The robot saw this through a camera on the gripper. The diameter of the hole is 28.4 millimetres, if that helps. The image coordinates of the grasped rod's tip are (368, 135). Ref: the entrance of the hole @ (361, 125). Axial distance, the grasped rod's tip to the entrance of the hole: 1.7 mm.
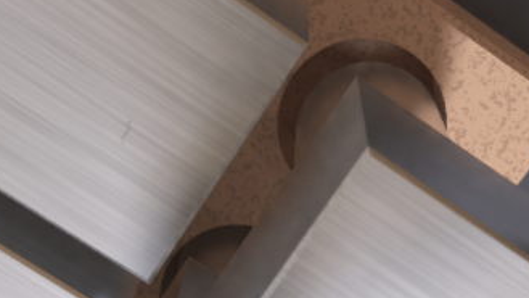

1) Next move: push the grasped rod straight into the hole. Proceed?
Yes. It's lined up and straight, so guide it straight in.
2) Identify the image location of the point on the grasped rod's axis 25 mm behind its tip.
(374, 174)
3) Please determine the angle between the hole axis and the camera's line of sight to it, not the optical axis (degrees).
13
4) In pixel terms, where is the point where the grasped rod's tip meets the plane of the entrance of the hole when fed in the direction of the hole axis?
(368, 133)
